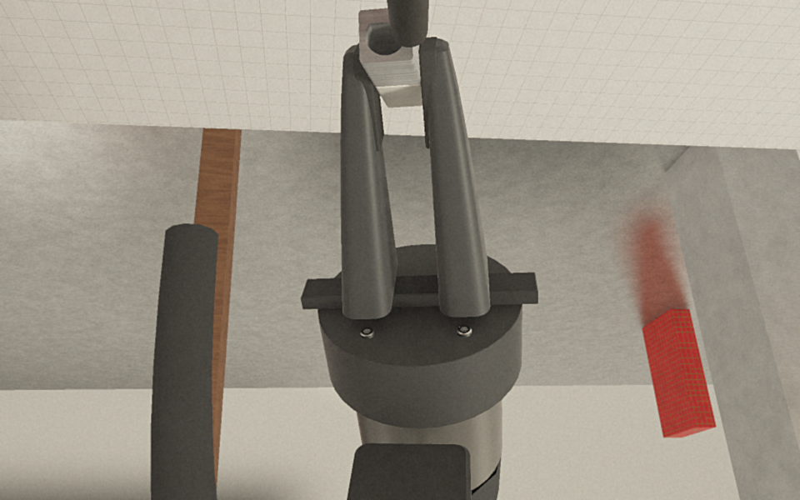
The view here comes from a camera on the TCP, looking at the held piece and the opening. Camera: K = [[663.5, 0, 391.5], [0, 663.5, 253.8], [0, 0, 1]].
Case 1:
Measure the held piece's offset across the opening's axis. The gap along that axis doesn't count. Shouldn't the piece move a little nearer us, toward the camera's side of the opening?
No
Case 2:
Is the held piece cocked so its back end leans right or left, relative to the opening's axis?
Right
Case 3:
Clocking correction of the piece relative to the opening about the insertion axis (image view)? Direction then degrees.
CCW 16 deg
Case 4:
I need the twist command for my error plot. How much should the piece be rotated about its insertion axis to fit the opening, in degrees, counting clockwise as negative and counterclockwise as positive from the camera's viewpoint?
16°
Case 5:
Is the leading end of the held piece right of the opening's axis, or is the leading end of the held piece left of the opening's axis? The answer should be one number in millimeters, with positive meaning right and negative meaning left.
6.4
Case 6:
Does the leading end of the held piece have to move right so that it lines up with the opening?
No
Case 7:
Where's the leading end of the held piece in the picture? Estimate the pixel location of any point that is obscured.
(409, 28)
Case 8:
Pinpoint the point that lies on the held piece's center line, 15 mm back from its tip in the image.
(408, 6)
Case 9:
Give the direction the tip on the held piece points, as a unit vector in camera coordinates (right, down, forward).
[0.04, 0.01, 1.00]
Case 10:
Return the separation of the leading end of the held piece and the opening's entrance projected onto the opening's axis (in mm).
4.1 mm
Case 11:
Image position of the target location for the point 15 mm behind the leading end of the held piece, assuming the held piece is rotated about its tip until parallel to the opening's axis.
(403, 7)
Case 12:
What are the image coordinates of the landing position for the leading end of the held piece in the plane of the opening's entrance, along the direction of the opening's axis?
(410, 34)
